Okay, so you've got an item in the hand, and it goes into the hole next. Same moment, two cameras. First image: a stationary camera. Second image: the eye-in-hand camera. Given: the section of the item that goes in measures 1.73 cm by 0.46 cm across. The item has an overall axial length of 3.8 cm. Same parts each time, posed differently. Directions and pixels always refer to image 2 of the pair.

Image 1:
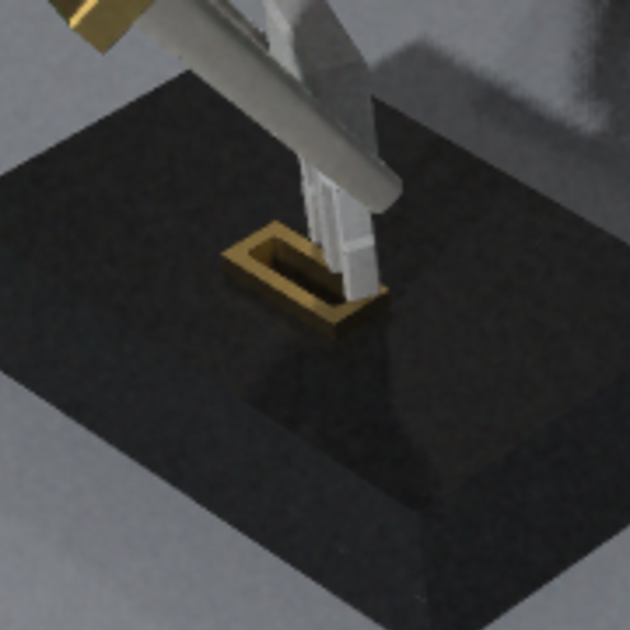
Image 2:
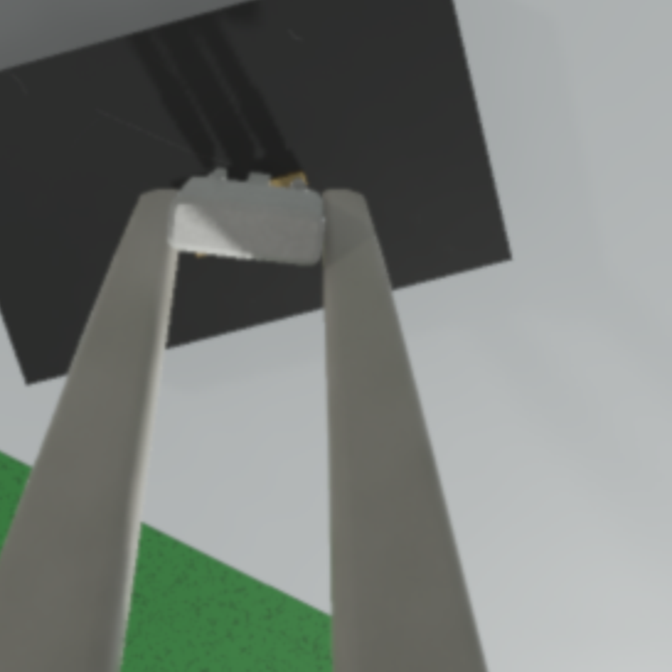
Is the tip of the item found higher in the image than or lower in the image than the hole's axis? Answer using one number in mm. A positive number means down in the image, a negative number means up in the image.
-5
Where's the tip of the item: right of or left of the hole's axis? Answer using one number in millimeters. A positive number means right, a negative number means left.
2
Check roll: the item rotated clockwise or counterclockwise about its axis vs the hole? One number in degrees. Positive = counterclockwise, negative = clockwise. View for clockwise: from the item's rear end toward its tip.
-22.5
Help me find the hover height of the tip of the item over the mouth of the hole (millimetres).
0 mm

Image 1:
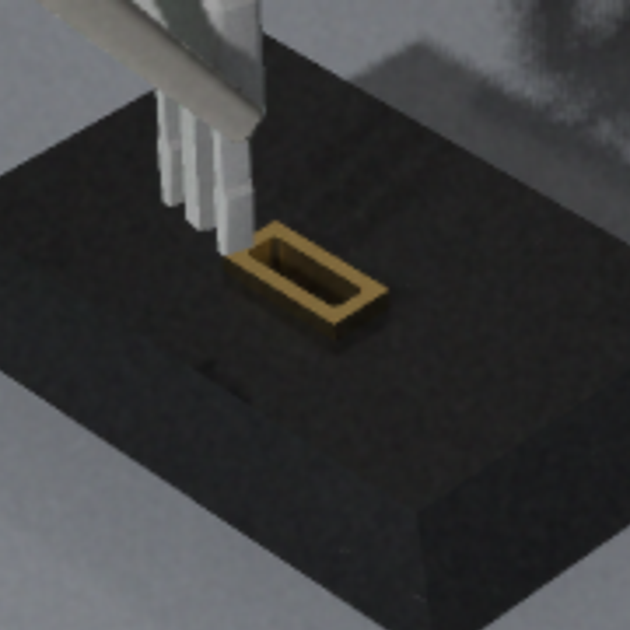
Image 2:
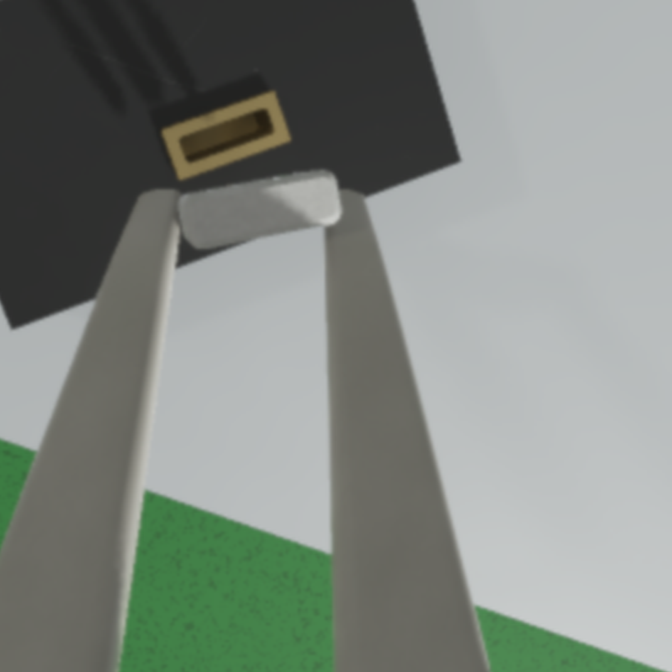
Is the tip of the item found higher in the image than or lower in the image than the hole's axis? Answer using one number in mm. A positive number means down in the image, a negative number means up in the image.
12
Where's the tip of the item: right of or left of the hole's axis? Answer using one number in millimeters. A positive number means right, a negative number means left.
0
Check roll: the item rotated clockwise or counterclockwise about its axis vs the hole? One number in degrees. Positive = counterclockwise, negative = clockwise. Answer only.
-9.4
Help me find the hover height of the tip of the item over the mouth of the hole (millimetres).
12 mm

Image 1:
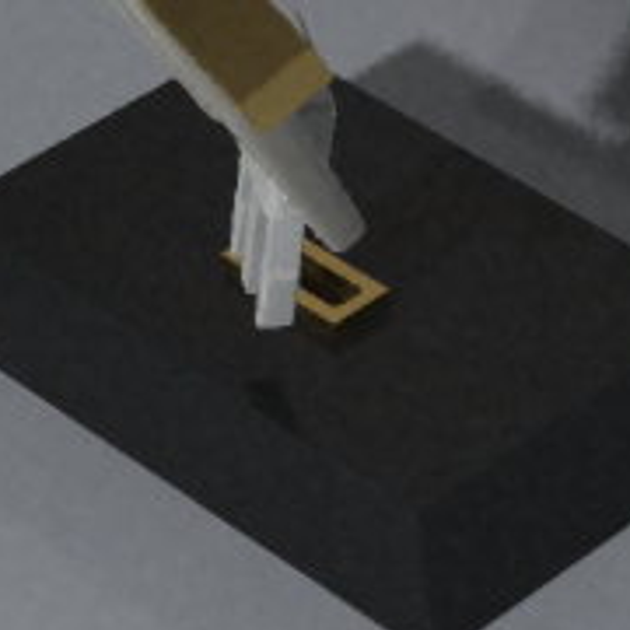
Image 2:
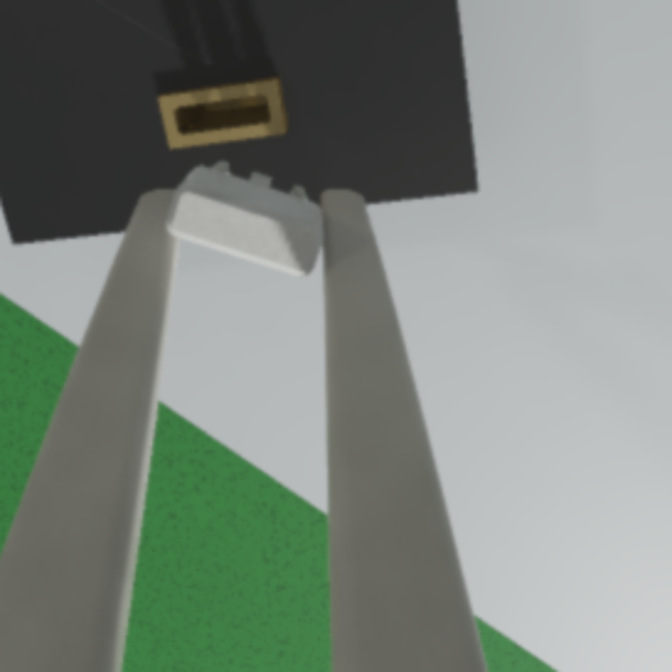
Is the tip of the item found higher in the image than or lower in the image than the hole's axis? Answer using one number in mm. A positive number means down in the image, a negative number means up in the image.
11
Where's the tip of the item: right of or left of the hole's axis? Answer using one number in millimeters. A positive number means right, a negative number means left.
8
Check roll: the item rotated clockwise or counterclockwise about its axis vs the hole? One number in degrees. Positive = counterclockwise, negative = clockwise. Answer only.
-27.8
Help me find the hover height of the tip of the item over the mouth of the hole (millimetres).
8 mm
